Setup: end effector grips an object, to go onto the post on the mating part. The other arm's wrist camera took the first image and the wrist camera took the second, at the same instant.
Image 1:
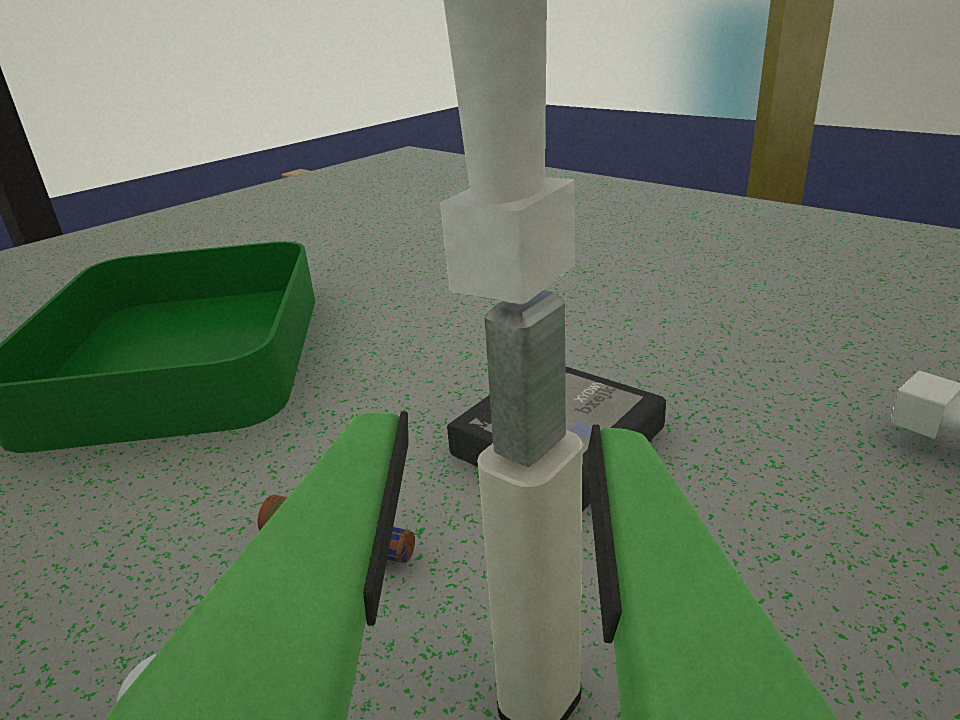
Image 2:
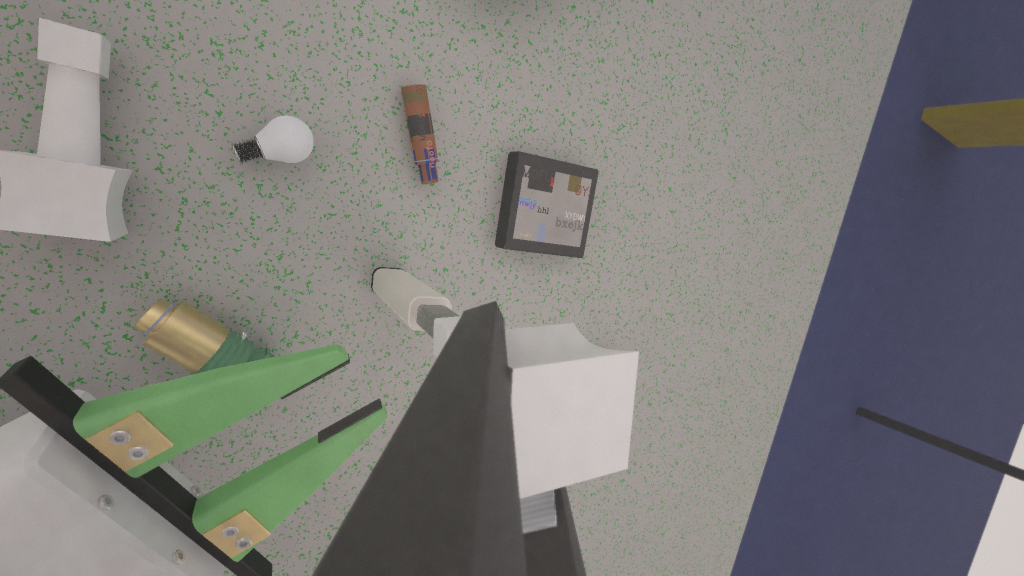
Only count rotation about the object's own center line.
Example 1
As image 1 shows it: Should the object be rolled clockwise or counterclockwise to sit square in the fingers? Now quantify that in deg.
Counterclockwise, 27.9°
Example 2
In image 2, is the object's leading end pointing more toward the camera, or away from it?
Away
